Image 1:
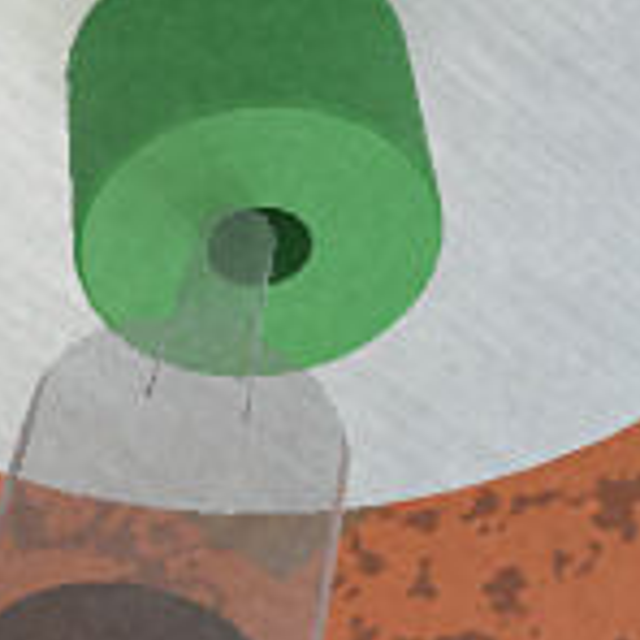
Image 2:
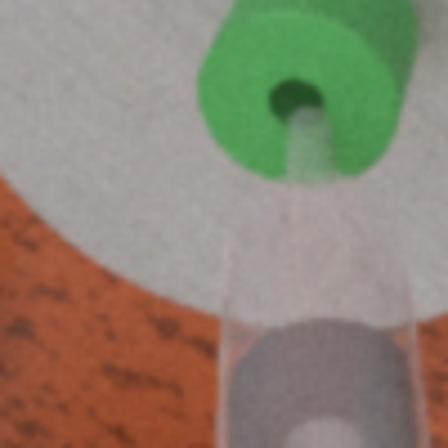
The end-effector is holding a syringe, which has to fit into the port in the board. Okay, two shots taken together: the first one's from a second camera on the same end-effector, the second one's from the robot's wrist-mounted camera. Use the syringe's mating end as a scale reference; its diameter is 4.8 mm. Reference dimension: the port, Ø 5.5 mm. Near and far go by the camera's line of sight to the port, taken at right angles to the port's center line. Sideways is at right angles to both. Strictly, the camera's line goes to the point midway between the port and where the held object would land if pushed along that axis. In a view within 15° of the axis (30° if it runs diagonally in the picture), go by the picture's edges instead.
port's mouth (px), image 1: [260, 247]
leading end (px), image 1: [237, 235]
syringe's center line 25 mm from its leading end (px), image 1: [155, 582]
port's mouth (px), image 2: [296, 104]
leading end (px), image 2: [309, 123]
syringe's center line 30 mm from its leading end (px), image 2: [320, 363]
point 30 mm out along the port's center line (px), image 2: [214, 316]
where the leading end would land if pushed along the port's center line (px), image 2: [310, 119]
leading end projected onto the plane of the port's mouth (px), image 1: [236, 225]
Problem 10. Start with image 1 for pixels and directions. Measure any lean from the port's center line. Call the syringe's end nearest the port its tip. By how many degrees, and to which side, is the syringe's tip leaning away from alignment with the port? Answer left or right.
12 degrees, right
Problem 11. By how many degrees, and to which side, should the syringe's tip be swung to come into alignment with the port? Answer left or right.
12 degrees, left
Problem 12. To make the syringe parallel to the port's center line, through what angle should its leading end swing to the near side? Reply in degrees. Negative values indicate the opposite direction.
6
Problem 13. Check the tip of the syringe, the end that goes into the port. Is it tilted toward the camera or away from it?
Away from it
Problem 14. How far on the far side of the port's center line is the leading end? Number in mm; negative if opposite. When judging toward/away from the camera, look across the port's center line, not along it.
-1.7
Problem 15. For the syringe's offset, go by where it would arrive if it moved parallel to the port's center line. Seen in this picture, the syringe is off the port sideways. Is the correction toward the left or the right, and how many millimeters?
Toward the right, 1.1 mm
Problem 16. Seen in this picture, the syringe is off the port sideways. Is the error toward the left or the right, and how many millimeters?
Toward the left, 1.1 mm
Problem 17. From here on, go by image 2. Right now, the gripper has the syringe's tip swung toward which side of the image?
Left
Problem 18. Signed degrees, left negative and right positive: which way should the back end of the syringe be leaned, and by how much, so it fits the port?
-14°
